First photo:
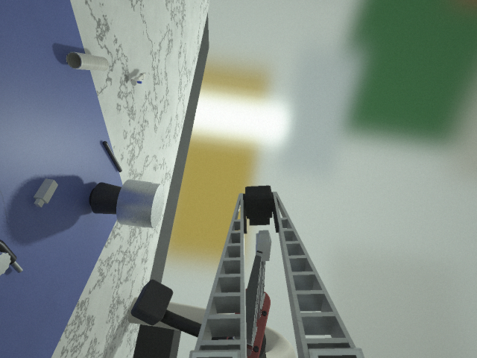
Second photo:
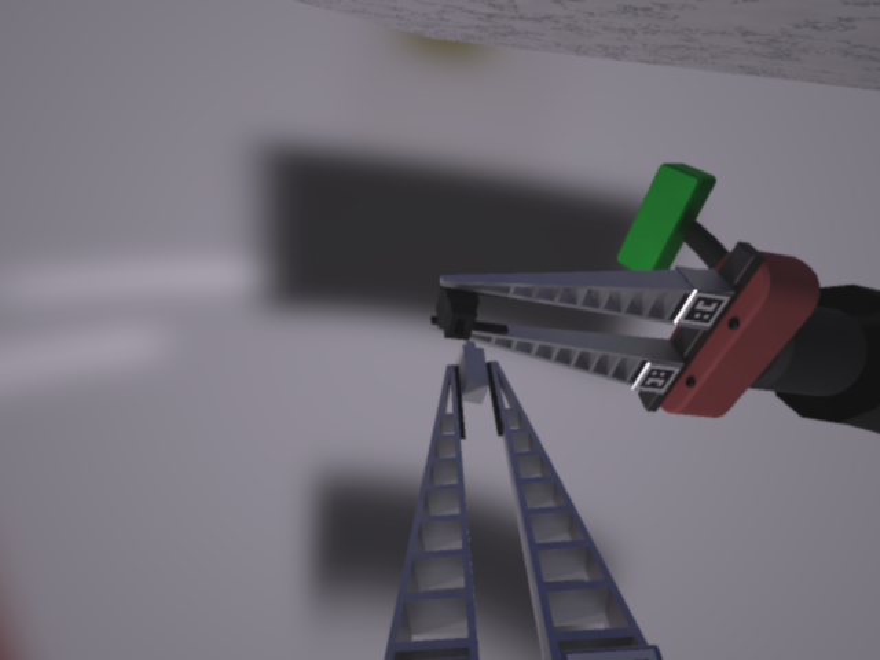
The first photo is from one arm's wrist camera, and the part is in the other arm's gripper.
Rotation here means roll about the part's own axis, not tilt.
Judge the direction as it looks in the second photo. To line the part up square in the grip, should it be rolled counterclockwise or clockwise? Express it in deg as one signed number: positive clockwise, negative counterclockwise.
-21
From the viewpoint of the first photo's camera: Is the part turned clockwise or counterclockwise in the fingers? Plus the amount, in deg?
counterclockwise, 21 deg
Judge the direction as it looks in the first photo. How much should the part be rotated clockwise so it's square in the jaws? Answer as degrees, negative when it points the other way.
21
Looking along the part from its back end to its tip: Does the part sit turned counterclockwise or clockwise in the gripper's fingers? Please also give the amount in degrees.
clockwise, 21 deg
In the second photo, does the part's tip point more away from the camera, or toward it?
away
